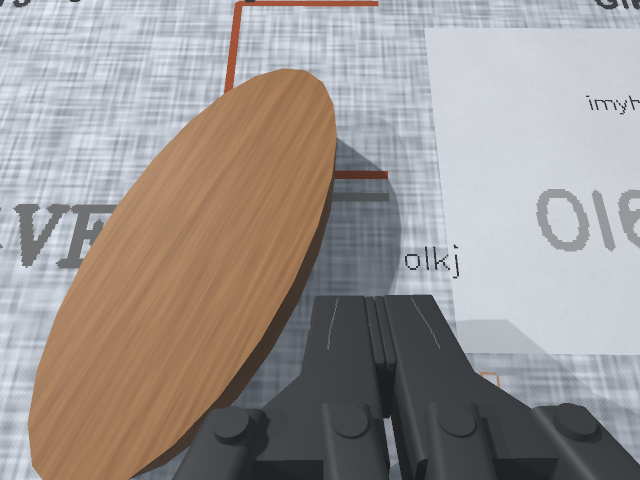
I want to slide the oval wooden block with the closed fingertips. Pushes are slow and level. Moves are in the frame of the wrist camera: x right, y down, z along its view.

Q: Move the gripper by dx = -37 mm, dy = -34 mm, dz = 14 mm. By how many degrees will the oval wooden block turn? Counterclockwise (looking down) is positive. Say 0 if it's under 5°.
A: 30

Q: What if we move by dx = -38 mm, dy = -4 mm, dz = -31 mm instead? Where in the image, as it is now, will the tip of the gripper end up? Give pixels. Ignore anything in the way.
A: [98, 344]

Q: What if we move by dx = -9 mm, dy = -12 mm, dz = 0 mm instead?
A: [328, 266]
